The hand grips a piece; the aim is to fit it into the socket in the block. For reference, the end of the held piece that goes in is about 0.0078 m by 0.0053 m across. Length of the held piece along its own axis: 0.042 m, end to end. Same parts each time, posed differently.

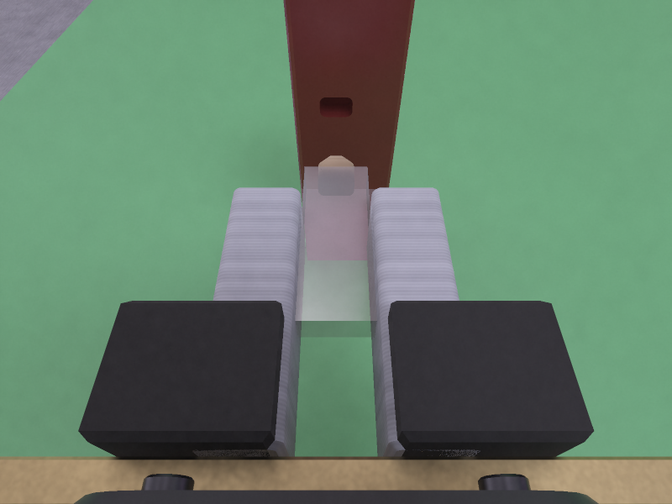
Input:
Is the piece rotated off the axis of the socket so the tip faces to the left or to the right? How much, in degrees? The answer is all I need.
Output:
0.0°
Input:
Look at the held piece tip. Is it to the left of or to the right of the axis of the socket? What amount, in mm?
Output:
0 mm
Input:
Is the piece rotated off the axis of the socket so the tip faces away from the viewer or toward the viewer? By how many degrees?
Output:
0.0°
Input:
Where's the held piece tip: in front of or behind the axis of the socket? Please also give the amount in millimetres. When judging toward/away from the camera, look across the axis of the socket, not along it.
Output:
0 mm
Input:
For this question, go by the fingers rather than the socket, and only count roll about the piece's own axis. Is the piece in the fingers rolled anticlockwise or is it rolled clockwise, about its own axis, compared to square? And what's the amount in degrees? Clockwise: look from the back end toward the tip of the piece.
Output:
0.0°
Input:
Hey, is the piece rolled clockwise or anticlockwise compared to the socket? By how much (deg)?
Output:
0.0°
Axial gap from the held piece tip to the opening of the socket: 19 mm

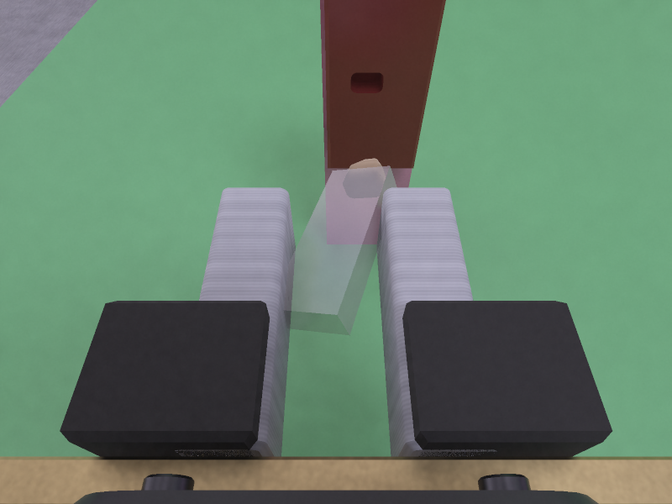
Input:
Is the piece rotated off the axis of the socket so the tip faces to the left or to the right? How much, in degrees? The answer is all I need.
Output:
Right, 17.3°
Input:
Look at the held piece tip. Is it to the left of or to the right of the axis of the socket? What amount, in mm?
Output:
0 mm
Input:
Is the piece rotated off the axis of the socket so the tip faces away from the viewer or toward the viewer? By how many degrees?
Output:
Away, 3.0°
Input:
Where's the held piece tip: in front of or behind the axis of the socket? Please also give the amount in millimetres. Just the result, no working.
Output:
Behind, 3 mm
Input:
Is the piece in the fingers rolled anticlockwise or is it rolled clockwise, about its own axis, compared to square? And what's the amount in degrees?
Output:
Anticlockwise, 20.8°
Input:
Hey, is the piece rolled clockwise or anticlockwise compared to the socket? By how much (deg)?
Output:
Anticlockwise, 20.9°
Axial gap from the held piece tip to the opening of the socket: 26 mm

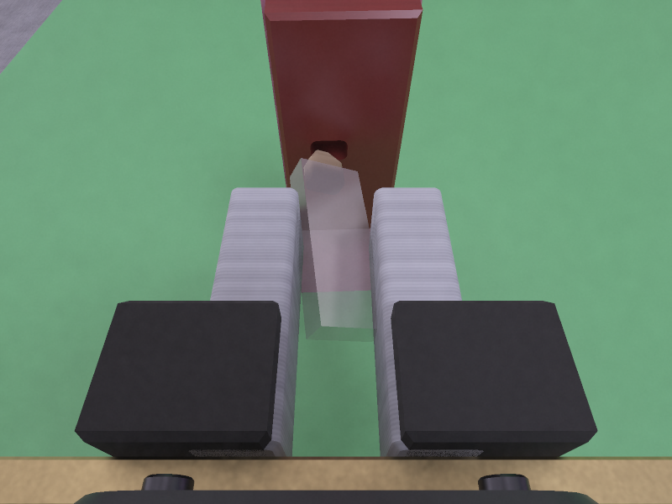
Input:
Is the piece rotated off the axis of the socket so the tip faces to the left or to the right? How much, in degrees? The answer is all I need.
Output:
Left, 5.3°
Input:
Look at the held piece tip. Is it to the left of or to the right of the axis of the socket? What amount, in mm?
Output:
Left, 2 mm
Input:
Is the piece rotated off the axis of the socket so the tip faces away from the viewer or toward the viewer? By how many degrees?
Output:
Toward, 4.3°
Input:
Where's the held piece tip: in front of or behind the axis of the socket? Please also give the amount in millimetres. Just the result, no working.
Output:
0 mm
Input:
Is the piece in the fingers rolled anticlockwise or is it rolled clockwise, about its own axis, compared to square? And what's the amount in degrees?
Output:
Clockwise, 26.6°
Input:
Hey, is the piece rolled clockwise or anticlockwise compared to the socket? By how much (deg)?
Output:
Clockwise, 26.2°
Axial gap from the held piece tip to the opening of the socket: 1 mm

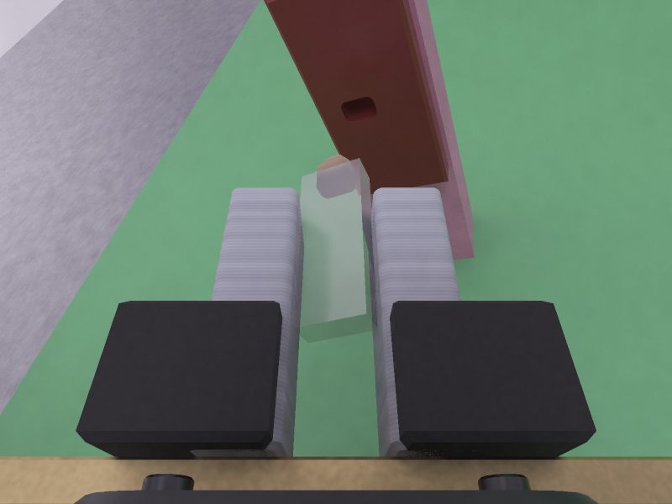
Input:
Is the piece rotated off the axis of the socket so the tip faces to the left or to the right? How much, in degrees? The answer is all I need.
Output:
Left, 7.8°
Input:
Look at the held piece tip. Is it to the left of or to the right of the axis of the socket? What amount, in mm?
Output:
Left, 3 mm
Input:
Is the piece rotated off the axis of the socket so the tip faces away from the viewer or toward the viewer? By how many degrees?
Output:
Away, 2.1°
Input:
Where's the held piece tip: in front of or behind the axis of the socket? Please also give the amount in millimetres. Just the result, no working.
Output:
Behind, 2 mm
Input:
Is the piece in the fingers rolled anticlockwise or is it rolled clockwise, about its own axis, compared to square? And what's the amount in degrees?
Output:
Anticlockwise, 23.3°
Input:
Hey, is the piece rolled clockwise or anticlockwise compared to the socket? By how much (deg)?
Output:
Anticlockwise, 1.7°
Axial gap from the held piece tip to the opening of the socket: 17 mm

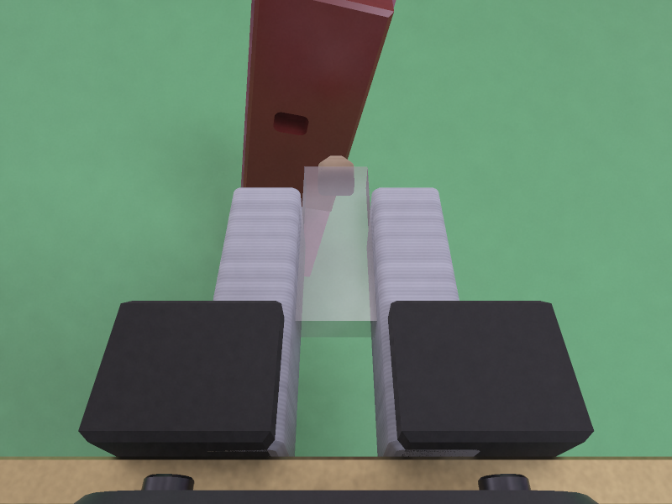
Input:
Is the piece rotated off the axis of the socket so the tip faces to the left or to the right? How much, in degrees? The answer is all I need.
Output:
0.0°
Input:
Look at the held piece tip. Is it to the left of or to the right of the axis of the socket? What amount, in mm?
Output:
Right, 11 mm
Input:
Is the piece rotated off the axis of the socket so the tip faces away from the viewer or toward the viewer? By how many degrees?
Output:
0.0°
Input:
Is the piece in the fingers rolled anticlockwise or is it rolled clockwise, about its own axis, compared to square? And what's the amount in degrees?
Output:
0.0°
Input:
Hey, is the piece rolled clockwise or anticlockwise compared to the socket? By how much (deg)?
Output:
Anticlockwise, 12.3°
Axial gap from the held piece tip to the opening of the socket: 12 mm

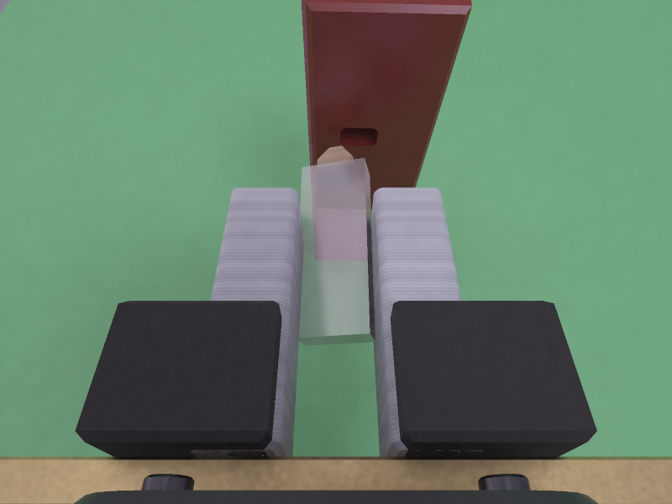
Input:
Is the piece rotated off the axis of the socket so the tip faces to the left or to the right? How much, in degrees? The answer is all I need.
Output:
Left, 0.2°
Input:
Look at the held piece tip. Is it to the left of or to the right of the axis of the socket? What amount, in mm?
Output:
Left, 5 mm
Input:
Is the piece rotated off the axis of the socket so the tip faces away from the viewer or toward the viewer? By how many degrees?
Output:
Toward, 2.0°
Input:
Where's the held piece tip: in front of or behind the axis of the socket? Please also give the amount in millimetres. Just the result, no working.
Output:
Behind, 1 mm
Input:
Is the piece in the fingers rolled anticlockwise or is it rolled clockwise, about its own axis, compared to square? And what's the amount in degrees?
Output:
Anticlockwise, 13.9°
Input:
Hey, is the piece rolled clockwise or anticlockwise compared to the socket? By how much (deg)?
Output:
Anticlockwise, 15.0°
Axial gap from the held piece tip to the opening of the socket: 3 mm

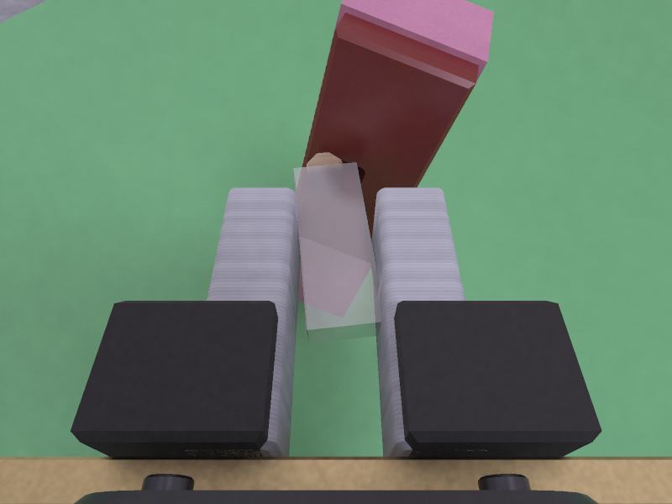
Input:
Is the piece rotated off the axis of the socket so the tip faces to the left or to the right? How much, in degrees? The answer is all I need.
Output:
Left, 22.9°
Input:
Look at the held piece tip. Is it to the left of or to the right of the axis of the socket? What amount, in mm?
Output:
Left, 6 mm
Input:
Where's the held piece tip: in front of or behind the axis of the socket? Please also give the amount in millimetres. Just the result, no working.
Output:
In front, 3 mm
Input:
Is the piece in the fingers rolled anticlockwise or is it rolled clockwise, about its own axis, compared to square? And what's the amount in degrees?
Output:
Anticlockwise, 0.7°
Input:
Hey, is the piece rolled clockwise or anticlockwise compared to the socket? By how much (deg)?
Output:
Anticlockwise, 14.3°
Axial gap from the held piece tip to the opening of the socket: 1 mm

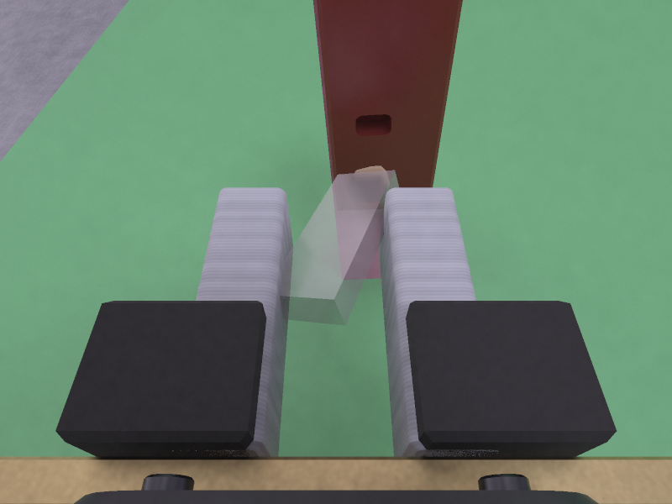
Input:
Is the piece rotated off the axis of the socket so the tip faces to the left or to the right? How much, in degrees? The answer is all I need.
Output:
Right, 19.0°
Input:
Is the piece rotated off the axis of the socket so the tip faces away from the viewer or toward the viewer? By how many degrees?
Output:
Away, 10.7°
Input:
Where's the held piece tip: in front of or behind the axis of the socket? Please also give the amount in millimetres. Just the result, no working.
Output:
Behind, 5 mm
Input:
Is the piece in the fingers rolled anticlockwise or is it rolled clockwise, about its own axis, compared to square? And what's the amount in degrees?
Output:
Anticlockwise, 18.6°
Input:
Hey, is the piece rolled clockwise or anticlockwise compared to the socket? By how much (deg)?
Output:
Anticlockwise, 16.2°
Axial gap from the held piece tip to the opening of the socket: 10 mm
